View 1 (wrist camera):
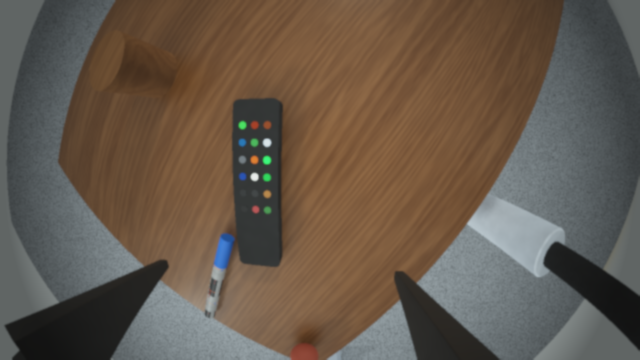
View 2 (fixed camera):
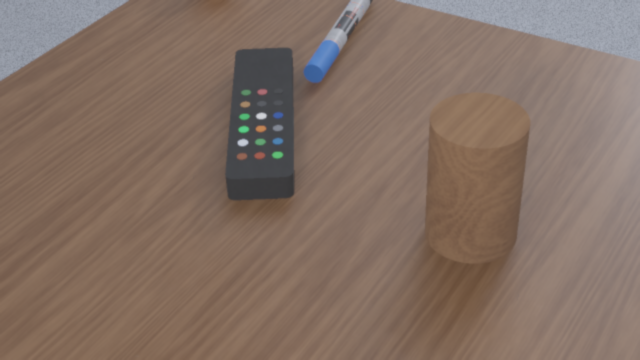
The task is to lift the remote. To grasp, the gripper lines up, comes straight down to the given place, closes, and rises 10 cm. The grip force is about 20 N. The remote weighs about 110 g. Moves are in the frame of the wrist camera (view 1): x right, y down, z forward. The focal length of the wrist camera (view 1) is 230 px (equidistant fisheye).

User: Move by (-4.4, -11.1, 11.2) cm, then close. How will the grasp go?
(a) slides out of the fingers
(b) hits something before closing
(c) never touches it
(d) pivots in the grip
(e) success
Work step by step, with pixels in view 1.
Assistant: Open fingertips: (201, 110) and (306, 103)
Their height above the table: 1.1 cm
Way in: clear.
The fingers overlap it by 0.7 cm from their tips.
Width at the pads: 4.4 cm
Once gripped, the pads press on it head-on.
Weight: about 110 g
Center of mass: (257, 187), 7.9 cm horizontally from the middle of where it's gripped
The pads can hold that.
Answer: e

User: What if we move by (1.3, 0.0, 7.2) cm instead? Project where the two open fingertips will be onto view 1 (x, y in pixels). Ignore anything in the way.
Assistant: (237, 234) and (380, 235)

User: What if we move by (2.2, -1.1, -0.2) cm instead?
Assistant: (199, 248) and (442, 248)
